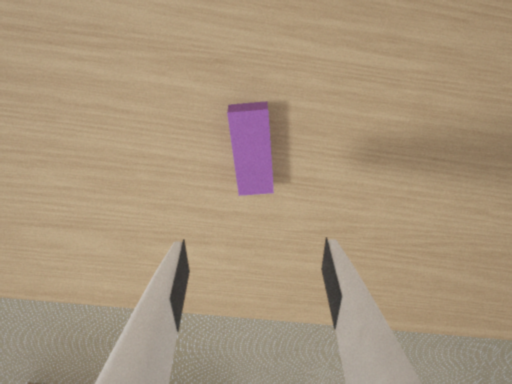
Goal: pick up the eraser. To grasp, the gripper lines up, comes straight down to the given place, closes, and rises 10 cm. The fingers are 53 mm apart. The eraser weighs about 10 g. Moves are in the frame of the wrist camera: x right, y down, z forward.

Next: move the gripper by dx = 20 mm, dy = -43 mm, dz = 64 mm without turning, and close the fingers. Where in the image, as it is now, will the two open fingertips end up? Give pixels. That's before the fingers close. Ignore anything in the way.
[244, 160] and [337, 159]

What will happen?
A finger hits the eraser on the way in.
